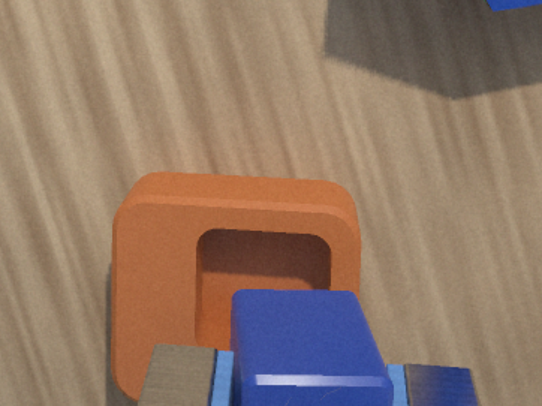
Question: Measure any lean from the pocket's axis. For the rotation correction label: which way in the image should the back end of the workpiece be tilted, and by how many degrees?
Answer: Left, 8°

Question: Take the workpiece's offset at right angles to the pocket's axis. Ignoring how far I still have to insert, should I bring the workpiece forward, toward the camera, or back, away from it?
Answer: I should bring it forward.

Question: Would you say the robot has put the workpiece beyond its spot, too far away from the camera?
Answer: Yes

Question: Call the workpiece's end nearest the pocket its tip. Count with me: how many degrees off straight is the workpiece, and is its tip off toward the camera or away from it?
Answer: 4 degrees, toward the camera.

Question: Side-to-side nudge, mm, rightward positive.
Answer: -5.8 mm

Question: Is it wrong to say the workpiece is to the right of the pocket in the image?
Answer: No

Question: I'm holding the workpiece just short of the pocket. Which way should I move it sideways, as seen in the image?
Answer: Left.
